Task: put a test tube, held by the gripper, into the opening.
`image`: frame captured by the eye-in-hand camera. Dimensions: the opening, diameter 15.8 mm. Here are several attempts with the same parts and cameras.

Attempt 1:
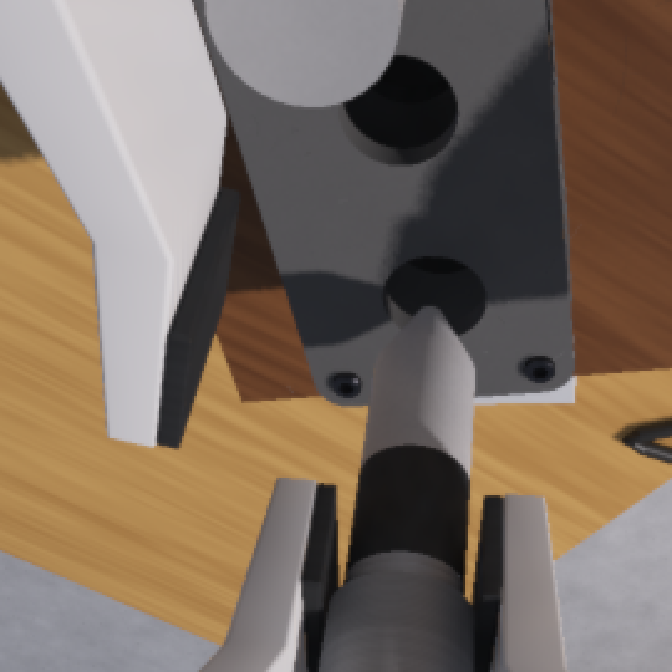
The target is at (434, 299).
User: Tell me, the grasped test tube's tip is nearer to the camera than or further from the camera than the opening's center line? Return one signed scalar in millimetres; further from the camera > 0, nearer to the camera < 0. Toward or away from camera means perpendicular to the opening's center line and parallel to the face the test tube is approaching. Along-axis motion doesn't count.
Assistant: 0.1
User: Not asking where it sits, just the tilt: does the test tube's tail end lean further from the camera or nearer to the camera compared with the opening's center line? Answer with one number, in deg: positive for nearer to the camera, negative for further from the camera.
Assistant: 0
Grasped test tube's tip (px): (430, 315)

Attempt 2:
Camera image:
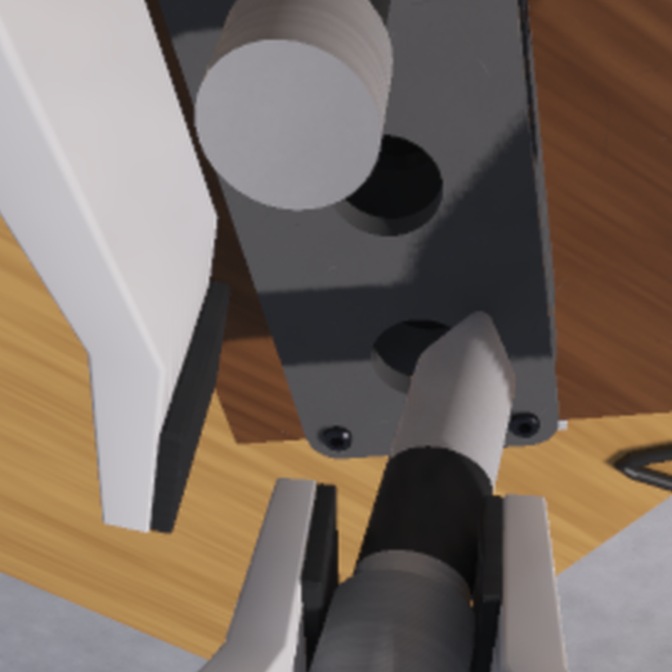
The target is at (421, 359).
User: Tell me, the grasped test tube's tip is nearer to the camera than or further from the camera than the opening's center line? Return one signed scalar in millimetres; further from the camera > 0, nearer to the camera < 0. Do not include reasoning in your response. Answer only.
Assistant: -9.2
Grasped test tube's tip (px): (480, 320)

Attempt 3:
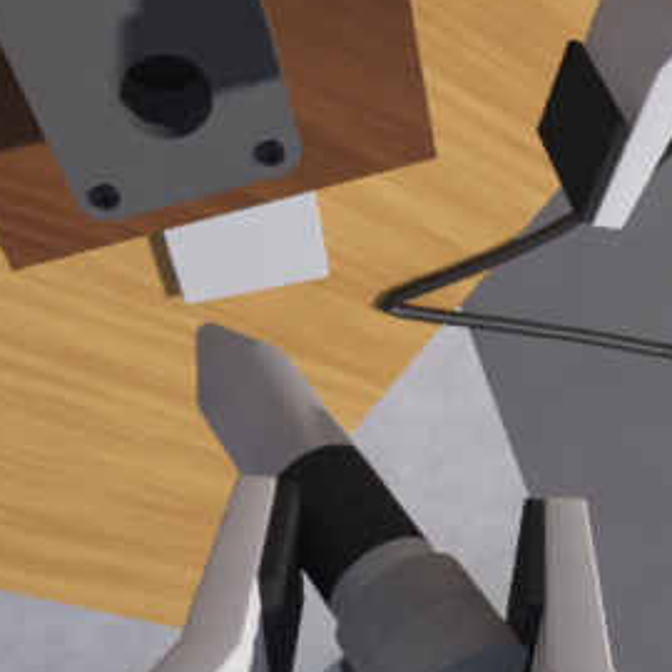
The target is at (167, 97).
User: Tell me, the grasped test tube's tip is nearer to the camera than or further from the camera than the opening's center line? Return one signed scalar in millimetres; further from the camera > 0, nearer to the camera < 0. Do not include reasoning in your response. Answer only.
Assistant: 5.2
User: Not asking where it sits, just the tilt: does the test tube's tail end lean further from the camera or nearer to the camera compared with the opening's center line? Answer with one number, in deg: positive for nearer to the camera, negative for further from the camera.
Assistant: 0
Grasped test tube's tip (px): (206, 332)

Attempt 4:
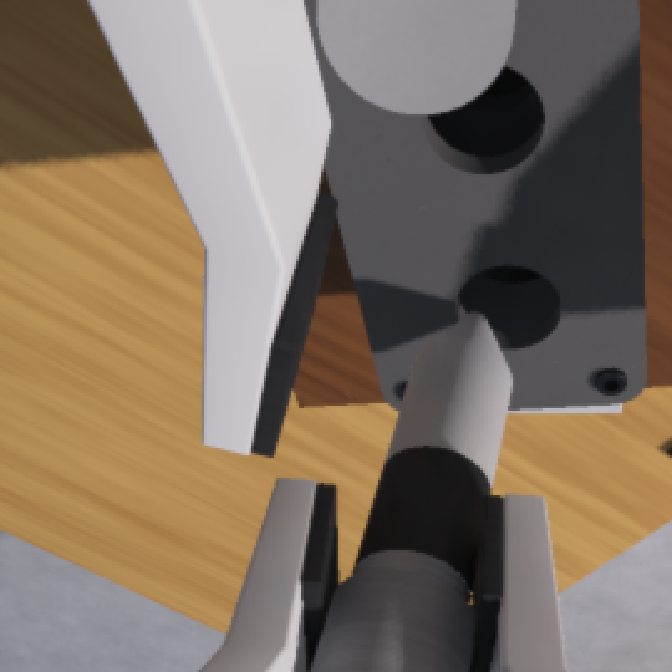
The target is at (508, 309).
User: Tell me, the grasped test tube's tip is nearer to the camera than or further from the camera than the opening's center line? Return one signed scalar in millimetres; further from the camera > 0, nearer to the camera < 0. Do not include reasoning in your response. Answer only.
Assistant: 0.8
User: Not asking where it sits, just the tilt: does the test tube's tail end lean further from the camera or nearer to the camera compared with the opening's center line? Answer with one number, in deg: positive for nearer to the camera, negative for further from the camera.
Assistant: 0
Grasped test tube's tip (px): (475, 321)

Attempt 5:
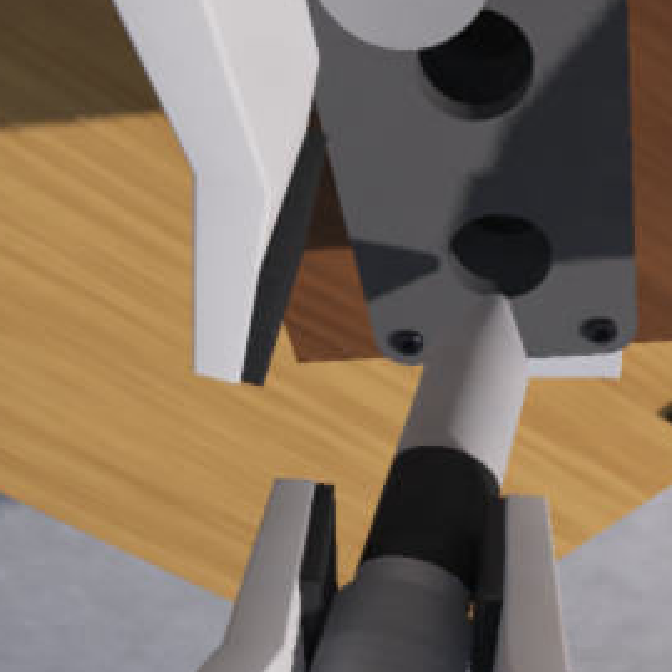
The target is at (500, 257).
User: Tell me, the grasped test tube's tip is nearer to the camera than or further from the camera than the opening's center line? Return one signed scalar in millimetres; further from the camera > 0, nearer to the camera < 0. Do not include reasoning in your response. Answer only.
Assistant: 0.0
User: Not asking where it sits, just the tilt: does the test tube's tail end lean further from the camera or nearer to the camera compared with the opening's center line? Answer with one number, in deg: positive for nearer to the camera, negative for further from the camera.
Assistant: -4
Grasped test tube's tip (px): (496, 302)
